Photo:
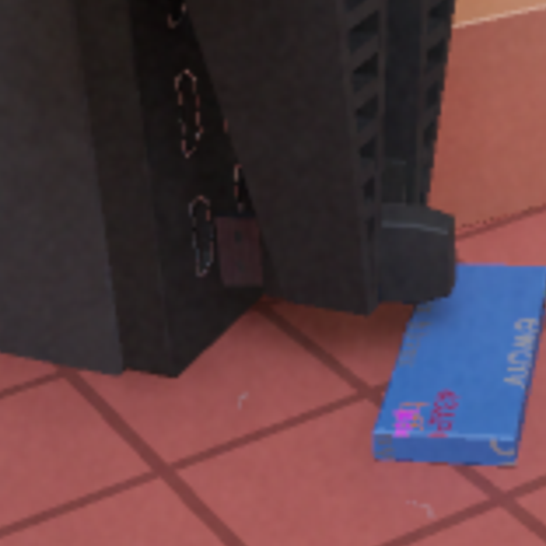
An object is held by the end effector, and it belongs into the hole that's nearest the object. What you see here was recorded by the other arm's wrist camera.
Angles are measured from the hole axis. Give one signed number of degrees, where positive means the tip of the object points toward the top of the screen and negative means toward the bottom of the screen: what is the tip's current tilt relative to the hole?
-6.6
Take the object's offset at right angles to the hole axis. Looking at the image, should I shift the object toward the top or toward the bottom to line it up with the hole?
Shift it toward the top of the image.
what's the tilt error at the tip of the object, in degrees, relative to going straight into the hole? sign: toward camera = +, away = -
+11.5°
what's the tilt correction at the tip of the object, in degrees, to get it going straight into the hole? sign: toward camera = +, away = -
-11.5°
